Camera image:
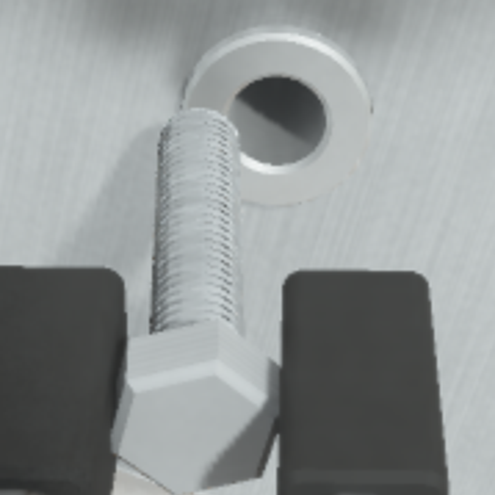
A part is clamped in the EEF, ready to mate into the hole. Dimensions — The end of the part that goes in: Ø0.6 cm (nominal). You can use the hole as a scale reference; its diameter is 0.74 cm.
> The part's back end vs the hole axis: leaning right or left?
right
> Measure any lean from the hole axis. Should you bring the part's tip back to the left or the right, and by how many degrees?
The right, 3°
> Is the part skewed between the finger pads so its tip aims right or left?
left
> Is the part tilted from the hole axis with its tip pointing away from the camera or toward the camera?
toward
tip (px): (199, 141)
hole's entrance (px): (276, 124)
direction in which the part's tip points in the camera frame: [-0.03, -0.60, 0.80]
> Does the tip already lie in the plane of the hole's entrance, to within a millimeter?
no
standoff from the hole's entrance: 4 mm
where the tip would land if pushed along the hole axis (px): (201, 119)
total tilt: 5°
